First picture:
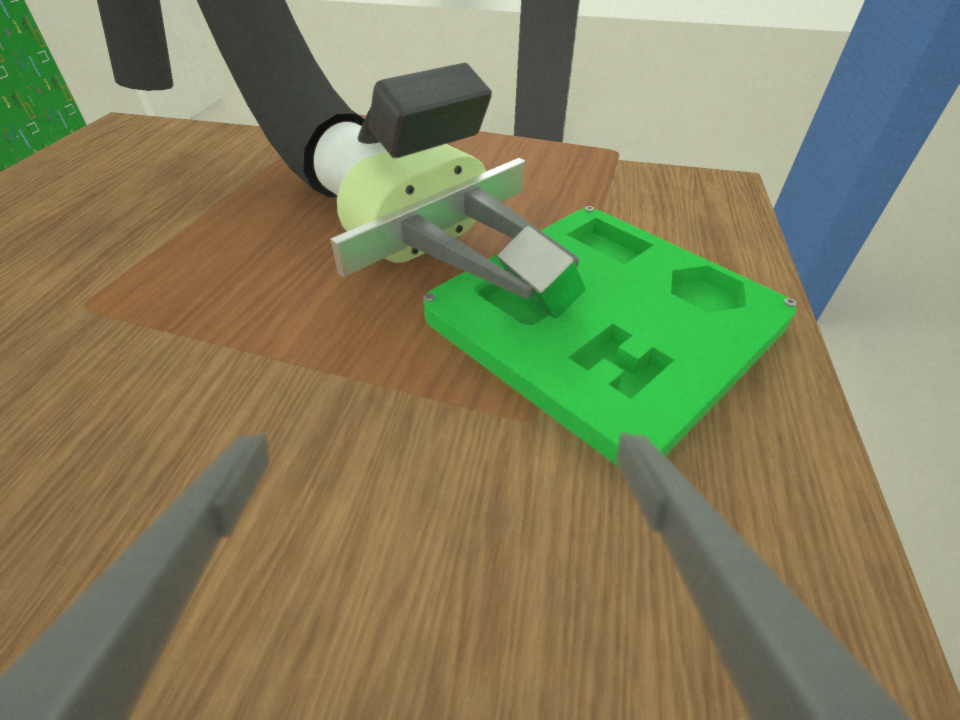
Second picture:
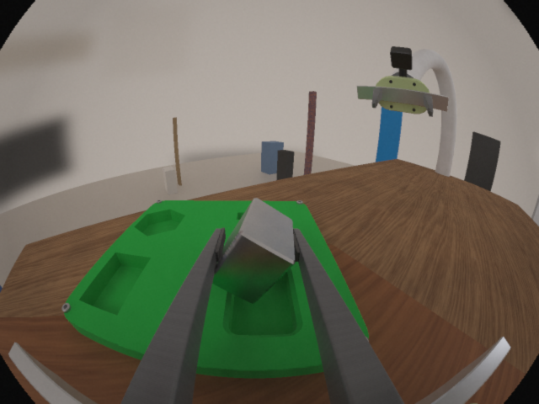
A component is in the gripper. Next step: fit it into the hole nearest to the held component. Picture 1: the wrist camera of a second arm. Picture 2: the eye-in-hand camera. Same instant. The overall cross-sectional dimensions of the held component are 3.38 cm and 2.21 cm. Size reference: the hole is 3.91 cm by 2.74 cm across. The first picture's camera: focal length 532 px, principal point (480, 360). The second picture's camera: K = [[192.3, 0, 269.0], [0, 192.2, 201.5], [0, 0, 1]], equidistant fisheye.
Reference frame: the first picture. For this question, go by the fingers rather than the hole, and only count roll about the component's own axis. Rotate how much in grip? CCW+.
+9°

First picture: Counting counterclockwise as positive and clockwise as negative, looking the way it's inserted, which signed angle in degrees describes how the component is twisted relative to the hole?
-8°

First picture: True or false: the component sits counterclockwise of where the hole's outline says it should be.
False.

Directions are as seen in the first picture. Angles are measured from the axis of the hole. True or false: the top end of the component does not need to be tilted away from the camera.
False

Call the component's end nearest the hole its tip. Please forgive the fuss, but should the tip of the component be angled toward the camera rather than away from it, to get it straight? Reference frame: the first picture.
Yes

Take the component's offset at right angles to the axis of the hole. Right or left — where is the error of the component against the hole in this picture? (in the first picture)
Right

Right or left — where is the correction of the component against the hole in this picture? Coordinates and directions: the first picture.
Left

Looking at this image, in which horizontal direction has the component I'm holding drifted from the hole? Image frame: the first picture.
To the right.

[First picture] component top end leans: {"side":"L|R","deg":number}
{"side":"L","deg":20}
